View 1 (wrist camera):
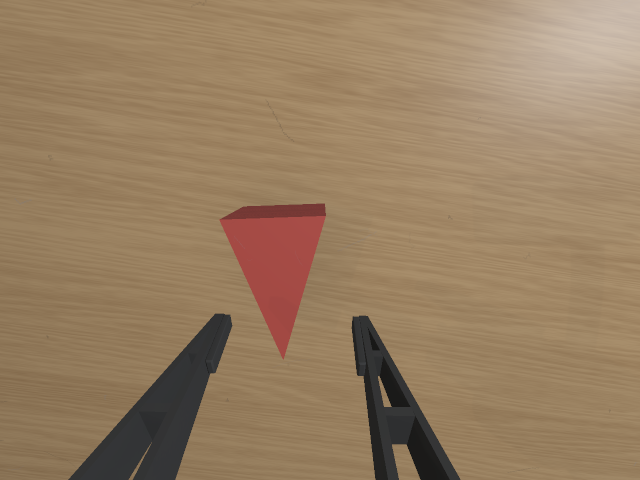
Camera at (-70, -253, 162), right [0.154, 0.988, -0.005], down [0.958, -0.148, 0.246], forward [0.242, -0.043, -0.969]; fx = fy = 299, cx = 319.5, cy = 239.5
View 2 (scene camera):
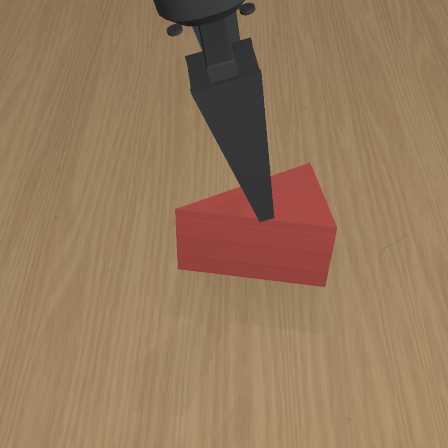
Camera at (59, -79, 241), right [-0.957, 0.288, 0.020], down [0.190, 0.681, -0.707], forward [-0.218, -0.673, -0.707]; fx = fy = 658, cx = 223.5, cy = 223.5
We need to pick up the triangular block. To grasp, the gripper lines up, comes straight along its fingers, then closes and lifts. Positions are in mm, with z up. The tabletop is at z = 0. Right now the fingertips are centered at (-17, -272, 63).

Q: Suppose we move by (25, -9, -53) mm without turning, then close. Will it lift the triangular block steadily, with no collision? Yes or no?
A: Yes

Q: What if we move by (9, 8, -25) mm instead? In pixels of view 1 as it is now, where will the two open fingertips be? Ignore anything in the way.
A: (270, 307) and (367, 309)

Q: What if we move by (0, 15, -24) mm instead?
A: (281, 287) and (381, 288)

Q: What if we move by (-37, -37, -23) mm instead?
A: (141, 225) and (247, 226)

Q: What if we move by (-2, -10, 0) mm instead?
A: (204, 318) and (324, 320)

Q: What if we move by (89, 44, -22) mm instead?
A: (369, 443) and (457, 444)

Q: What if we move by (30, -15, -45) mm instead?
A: (240, 332) and (322, 333)

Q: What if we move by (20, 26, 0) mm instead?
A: (310, 356) and (426, 358)

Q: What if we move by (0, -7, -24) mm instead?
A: (231, 294) and (330, 296)
